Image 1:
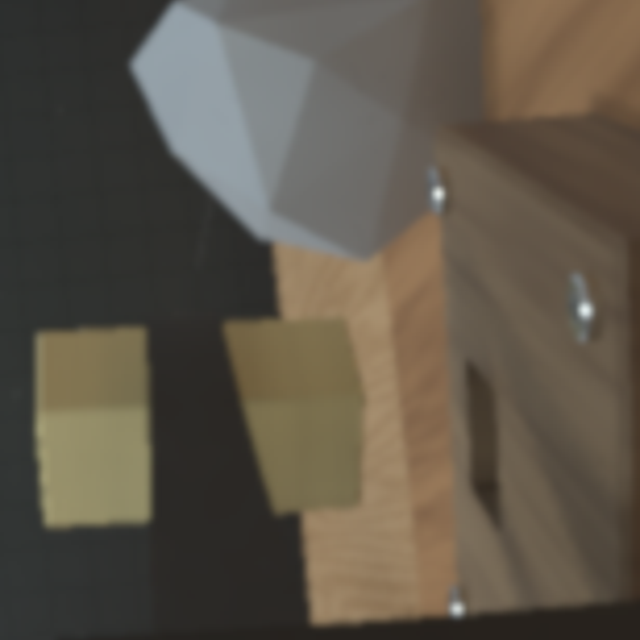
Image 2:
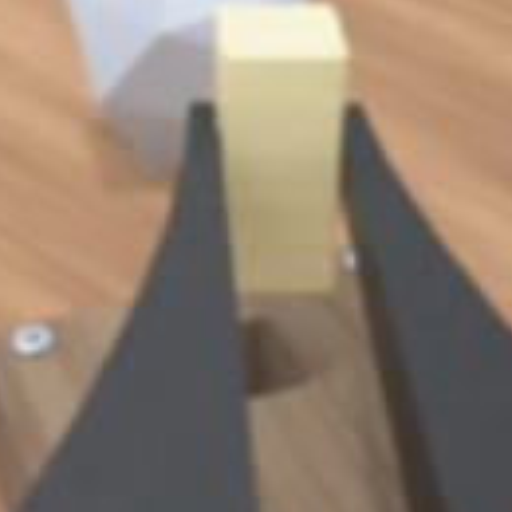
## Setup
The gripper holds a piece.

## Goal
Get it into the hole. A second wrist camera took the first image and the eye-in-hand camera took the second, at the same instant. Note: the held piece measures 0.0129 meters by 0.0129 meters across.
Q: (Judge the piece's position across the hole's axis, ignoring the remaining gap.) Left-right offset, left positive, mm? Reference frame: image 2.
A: -4 mm

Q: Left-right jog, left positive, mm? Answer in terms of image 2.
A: 4 mm

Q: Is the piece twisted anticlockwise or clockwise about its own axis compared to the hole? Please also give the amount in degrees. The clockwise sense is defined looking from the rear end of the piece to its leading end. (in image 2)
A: clockwise, 19°

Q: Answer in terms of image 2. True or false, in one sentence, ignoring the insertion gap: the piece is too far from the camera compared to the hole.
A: True, it is too far from the camera.

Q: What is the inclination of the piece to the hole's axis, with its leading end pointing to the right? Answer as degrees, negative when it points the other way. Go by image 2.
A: -2

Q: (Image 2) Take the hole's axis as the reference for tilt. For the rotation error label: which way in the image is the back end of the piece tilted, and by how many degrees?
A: Right, 2°
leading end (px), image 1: (352, 411)
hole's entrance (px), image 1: (483, 443)
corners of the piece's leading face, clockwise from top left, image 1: (344, 312), (365, 392), (360, 511), (341, 427)
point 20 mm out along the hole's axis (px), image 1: (266, 465)
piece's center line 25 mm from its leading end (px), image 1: (74, 427)
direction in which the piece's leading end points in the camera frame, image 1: [1.00, -0.06, -0.04]
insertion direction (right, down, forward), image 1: [0.99, -0.10, -0.05]
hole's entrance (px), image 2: (236, 361)
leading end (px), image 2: (270, 261)
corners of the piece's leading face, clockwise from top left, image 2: (210, 230), (322, 230), (335, 294), (215, 294)
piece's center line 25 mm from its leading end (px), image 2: (279, 54)
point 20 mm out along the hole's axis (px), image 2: (234, 204)
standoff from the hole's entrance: 12 mm
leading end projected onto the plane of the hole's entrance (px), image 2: (270, 352)
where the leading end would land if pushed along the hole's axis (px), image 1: (481, 398)
